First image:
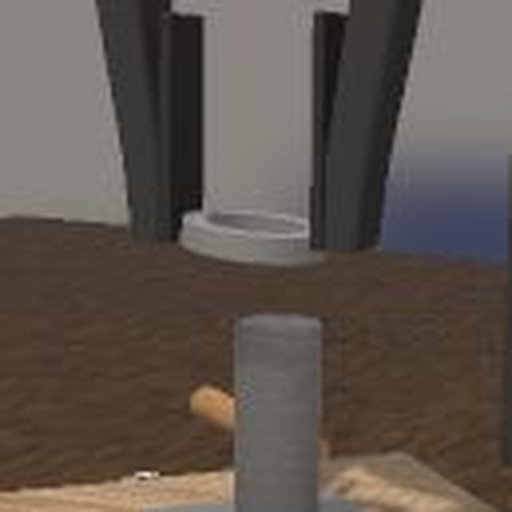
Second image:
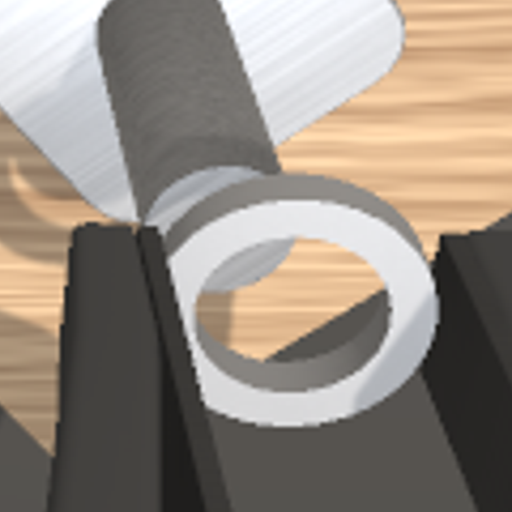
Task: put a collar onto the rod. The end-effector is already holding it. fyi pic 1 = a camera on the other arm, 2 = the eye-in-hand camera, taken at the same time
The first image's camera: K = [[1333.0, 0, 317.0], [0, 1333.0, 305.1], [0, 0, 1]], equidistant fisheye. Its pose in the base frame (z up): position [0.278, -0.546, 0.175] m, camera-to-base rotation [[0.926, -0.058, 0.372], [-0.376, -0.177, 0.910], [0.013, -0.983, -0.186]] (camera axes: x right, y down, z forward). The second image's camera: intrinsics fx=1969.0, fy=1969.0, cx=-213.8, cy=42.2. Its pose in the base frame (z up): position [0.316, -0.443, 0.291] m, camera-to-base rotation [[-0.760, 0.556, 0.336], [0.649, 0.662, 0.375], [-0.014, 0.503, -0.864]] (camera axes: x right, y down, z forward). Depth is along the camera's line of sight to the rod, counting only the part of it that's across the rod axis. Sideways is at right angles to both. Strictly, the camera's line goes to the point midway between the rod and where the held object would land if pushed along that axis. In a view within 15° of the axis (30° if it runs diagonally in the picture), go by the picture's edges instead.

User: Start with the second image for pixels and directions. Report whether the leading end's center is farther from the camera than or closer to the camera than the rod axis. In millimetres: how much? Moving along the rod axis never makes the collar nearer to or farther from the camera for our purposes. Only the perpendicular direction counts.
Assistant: closer, 1.9 mm
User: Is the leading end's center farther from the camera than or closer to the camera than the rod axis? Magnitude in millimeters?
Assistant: closer, 1.9 mm
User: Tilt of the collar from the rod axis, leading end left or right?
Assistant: right
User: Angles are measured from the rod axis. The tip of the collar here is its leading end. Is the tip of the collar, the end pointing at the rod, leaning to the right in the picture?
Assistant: Yes
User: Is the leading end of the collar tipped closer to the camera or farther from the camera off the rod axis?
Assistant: farther
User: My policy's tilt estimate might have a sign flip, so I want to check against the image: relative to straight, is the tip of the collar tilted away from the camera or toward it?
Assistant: The tip is tilted away from the camera.
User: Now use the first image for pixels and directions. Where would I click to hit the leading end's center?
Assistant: (254, 249)
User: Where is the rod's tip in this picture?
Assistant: (278, 323)
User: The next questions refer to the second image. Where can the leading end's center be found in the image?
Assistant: (286, 286)
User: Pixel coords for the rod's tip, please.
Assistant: (220, 230)
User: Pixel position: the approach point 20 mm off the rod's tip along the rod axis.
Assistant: (258, 356)
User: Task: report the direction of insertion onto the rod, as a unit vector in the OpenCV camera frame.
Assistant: [0.01, -0.50, 0.86]
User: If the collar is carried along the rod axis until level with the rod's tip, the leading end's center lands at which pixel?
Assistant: (258, 204)
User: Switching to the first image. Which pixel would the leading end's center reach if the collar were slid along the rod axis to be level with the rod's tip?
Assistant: (253, 325)
